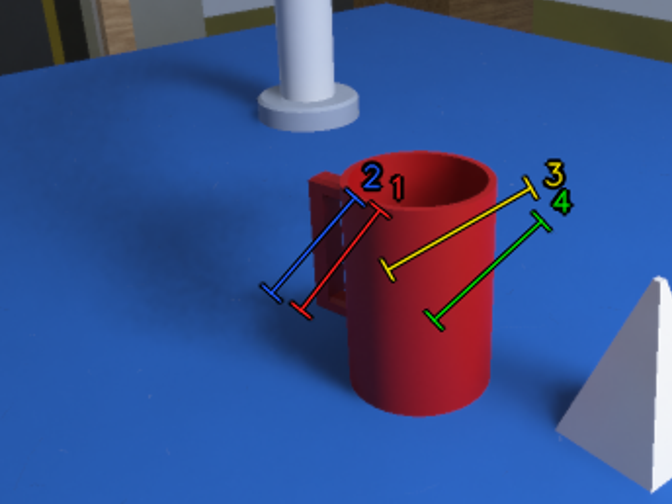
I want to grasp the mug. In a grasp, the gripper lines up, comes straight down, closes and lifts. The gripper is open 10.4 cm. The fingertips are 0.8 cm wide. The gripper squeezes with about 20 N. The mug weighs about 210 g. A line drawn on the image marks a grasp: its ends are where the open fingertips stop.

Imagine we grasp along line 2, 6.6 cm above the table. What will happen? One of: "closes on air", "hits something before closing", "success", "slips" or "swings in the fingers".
success
